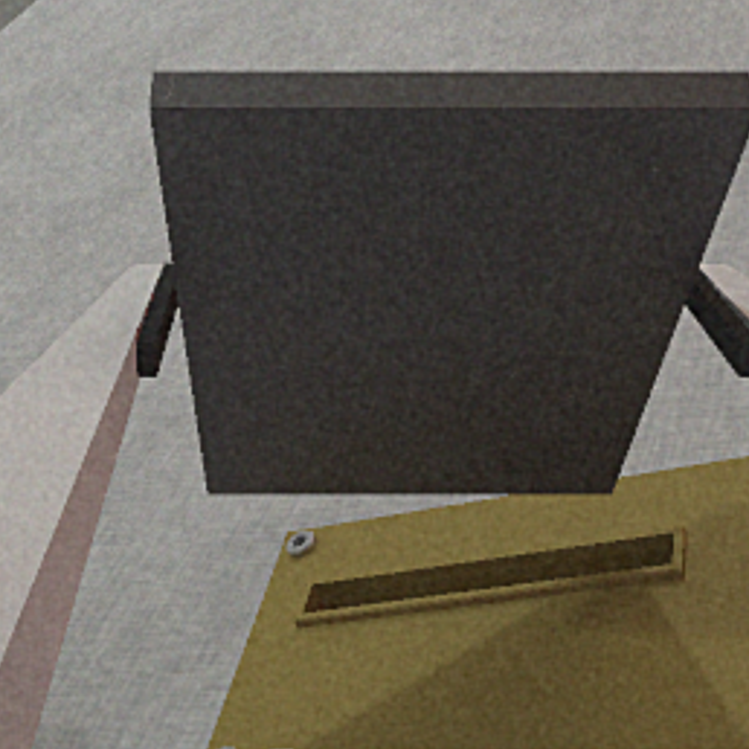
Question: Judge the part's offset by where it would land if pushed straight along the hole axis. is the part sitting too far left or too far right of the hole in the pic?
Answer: too far left
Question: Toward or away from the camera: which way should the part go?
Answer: Toward the camera
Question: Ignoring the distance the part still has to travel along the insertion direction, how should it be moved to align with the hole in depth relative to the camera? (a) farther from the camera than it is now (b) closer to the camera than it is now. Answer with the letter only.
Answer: b
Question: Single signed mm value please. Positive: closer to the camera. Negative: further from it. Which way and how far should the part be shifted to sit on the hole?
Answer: 2
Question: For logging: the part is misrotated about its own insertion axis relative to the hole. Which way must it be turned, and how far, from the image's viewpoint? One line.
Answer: clockwise 10 degrees
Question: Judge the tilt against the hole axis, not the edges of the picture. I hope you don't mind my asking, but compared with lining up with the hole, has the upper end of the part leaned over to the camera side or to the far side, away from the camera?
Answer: Camera side
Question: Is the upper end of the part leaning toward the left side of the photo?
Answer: No
